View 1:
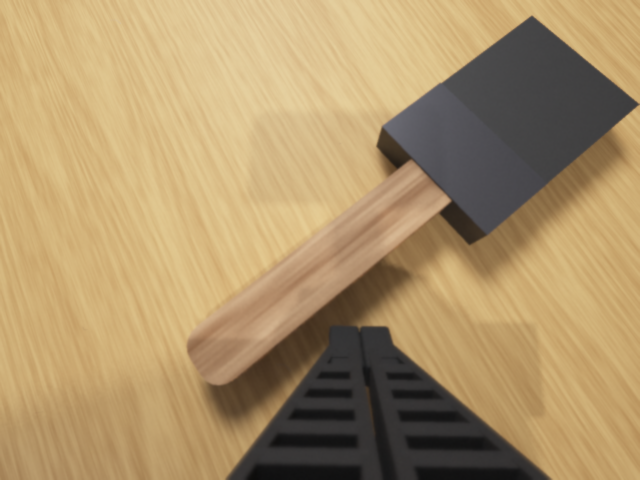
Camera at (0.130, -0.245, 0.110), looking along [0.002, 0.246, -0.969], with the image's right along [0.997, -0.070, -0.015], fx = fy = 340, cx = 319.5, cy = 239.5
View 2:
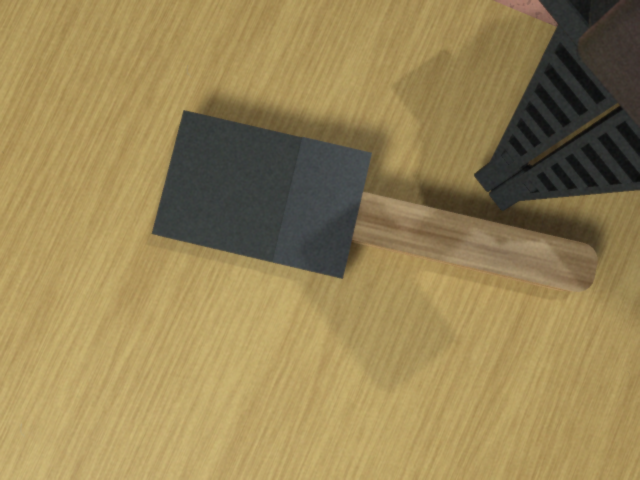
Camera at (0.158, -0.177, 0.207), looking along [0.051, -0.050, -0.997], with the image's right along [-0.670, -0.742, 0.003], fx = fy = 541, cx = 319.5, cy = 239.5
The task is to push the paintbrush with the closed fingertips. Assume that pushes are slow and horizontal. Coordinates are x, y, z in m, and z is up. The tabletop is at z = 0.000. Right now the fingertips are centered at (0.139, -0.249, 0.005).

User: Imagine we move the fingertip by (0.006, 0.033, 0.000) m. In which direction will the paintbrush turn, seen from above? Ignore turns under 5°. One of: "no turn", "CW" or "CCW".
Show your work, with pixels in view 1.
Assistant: The push goes from (358, 335) to (367, 228).
In view 1, it goes mostly up.
The center of mass is at (439, 176).
The push's line passes left of the center of mass.
Pushing up, left of the center of mass, turns it clockwise.
Answer: CW
